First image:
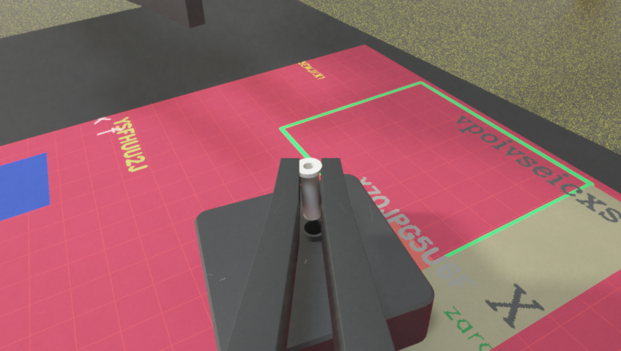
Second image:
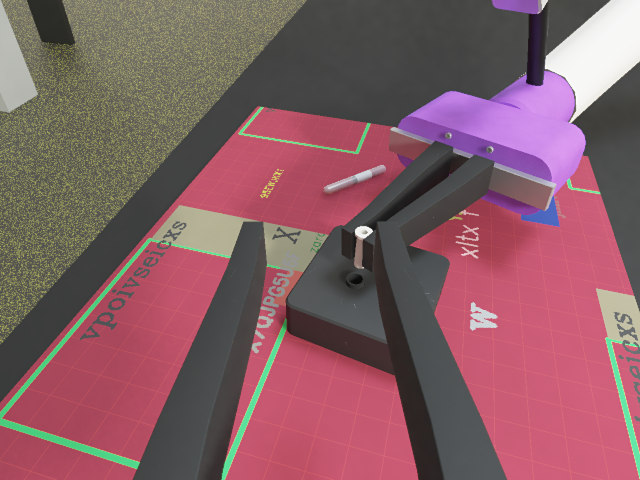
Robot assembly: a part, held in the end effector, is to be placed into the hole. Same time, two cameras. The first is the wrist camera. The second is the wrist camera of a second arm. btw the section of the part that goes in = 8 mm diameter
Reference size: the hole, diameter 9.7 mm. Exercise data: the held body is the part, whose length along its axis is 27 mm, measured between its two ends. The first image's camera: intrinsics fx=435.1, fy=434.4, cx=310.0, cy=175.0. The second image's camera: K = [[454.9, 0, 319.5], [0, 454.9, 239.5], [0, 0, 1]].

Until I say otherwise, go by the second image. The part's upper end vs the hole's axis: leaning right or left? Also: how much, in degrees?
0°
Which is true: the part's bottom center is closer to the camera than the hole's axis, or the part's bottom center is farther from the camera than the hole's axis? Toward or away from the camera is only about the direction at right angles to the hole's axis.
farther
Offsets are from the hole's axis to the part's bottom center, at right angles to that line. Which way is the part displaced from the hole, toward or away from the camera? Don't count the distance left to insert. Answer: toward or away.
away
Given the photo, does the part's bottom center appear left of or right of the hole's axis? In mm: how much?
1.9 mm right
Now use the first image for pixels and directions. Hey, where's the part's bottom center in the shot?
(312, 214)
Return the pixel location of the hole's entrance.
(314, 227)
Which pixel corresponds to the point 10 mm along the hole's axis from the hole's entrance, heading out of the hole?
(313, 211)
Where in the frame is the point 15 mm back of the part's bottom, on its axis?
(310, 188)
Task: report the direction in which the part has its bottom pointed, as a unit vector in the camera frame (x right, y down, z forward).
[0.06, 0.78, 0.63]
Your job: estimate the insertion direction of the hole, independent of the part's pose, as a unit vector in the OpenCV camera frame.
[0.06, 0.78, 0.63]
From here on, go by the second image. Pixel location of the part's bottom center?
(360, 264)
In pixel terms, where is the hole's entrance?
(355, 278)
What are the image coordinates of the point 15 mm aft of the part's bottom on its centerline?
(362, 247)
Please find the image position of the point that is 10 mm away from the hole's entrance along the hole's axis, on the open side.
(356, 268)
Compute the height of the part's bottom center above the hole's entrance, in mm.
11.5
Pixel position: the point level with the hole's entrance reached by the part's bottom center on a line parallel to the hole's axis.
(358, 276)
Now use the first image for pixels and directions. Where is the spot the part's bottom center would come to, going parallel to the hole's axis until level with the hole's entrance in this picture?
(313, 231)
